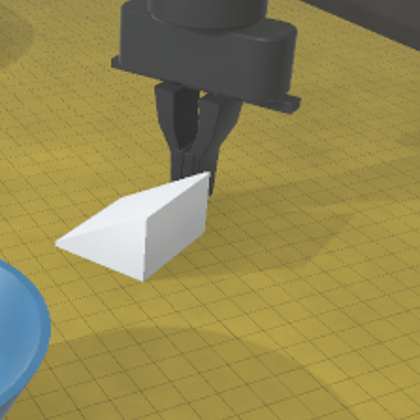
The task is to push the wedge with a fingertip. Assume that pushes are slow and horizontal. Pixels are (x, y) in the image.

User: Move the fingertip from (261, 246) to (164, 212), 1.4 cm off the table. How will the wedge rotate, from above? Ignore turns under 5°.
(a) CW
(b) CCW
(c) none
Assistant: b
